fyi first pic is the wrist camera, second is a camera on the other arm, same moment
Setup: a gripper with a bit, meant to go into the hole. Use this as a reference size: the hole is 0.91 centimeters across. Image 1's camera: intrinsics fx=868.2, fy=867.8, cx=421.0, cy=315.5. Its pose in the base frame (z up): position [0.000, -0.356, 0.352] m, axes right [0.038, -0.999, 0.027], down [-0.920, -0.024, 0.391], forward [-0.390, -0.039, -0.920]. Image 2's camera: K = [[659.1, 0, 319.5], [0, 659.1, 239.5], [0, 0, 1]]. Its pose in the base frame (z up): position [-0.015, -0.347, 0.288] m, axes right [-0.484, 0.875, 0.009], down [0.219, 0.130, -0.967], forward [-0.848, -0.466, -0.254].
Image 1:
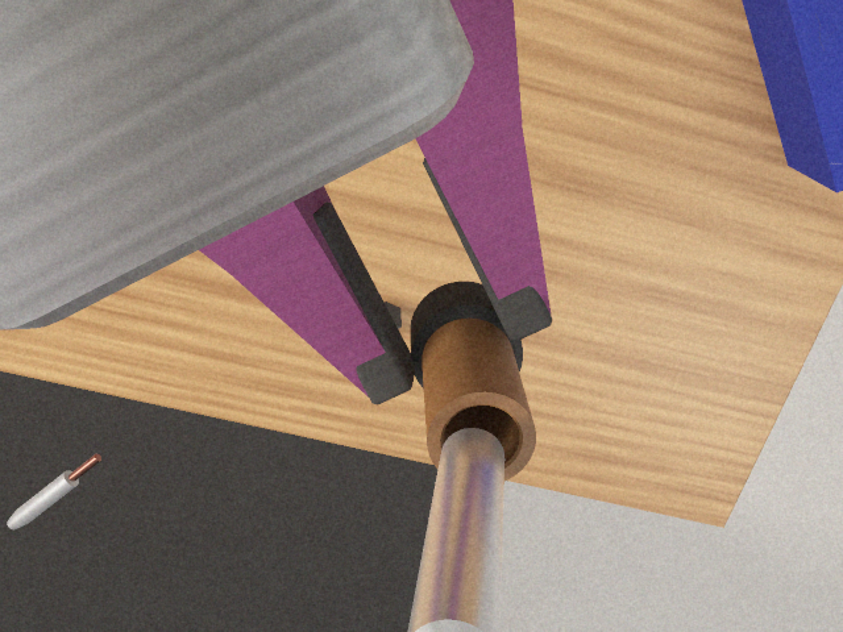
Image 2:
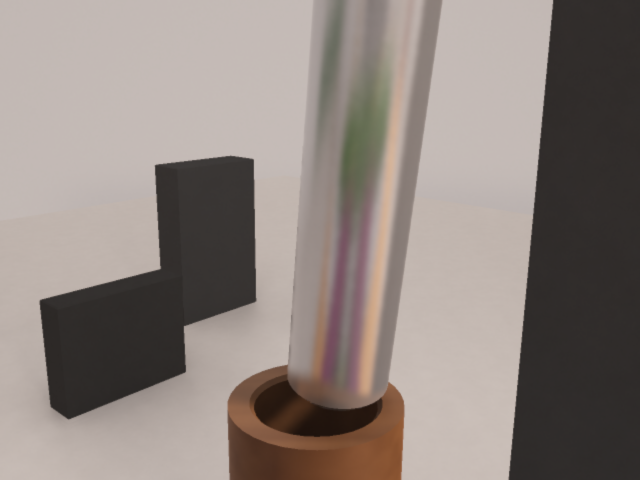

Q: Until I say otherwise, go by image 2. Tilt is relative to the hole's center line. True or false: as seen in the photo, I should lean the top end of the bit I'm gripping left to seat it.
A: True

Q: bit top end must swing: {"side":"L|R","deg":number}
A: {"side":"L","deg":4}
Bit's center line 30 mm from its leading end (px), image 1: (456, 611)
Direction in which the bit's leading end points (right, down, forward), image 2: [-0.08, 0.91, 0.40]
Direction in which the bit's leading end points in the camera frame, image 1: [0.10, -0.29, 0.95]
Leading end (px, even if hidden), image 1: (473, 454)
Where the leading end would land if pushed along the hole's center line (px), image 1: (472, 450)
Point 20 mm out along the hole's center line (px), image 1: (500, 549)
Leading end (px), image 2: (336, 385)

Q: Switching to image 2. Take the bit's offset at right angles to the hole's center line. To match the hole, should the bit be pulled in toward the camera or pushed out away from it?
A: Pulled in
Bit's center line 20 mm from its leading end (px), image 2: (364, 117)
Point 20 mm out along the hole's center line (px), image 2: (318, 124)
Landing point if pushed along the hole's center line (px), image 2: (336, 396)
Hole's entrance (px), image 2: (316, 400)

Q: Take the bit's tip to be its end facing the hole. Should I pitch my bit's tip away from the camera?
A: No.

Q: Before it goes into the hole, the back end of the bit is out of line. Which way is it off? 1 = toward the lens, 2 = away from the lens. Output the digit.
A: 1
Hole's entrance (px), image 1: (481, 440)

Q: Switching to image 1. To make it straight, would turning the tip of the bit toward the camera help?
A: Yes
